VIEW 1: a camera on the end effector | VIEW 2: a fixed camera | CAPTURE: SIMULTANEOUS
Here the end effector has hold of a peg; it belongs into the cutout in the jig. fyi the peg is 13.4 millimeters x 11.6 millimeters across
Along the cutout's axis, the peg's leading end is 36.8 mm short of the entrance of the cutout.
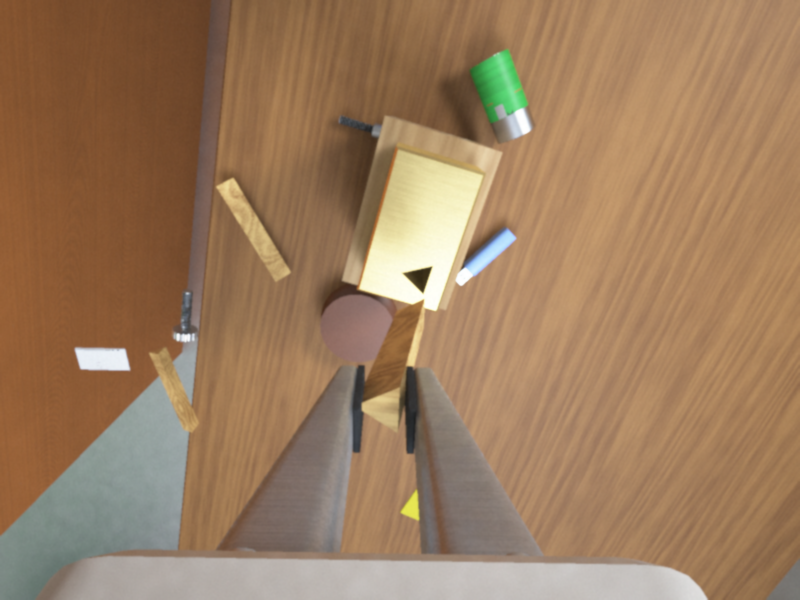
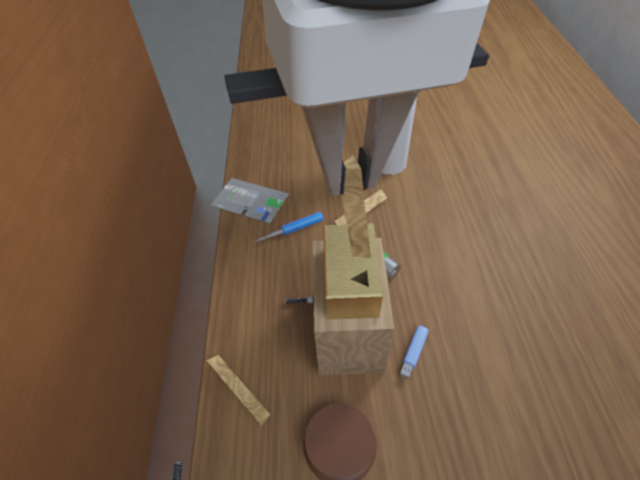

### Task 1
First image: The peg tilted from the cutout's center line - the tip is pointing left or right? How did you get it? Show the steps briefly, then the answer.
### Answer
Tip at (415, 312)
50 mm back along its center line: (398, 362)
If it were straight, that would be at (415, 373)
The difference has a component of 16.1 px left
At about 3.13 px/mm, that's 16.1 / 3.13 = 5.1 mm
Its back end leans asin(5.1 / 50) = 6° that way, so its tip points right
=> Right
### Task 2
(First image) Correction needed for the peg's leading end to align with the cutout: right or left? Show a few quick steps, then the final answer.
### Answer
Tip at (415, 312), cutout at (419, 278)
Gap along the axis ≈ 36.8 mm
Pushed straight in, it lands at (414, 283)
Its miss has a component of 4.5 px left
Scale that way ≈ 2.03 px/mm
Offset = 4.5 / 2.03 = 2.2 mm
=> Right
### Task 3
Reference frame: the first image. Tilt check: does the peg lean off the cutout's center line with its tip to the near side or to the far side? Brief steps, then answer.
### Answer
Tip at (415, 312)
50 mm back along its center line: (398, 362)
If it were straight, that would be at (415, 373)
The difference has a component of 10.6 px to the near side
At about 2.74 px/mm, that's 10.6 / 2.74 = 3.9 mm
Its back end leans asin(3.9 / 50) = 4° that way, so its tip points to the far side
=> Far side
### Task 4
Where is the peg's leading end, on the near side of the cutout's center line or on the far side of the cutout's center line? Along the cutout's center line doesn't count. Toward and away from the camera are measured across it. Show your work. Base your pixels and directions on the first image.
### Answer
The first image: tip at (415, 312), cutout at (419, 278)
The second image: tip at (362, 253), cutout at (362, 278)
Let g be the gap along the axis, d the offset away from the first image's camera, and s the offset to the right in the first image
s ≈ -2.2 mm
In the first image it looks 14.3 mm out along the axis: 0.32 g + 0.95 d + 0.01 s = 14.3
In the second image it looks 17.6 mm out along the axis: 0.55 g - 0.75 d + 0.37 s = 17.6
Solving: g = 37.0 mm, d = 2.6 mm
=> Far side
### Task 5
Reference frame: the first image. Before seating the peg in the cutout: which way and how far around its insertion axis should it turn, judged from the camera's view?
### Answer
clockwise 14°
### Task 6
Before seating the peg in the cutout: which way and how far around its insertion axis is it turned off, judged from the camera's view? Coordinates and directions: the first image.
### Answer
counterclockwise 14°
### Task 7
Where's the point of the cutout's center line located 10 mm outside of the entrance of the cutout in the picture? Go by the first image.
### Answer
(419, 284)
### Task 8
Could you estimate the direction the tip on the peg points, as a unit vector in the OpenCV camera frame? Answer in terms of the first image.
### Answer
[0.14, -0.30, 0.94]
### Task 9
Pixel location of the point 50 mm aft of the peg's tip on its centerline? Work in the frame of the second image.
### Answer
(355, 201)
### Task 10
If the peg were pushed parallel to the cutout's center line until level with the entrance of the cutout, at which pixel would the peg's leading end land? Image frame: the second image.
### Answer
(360, 282)
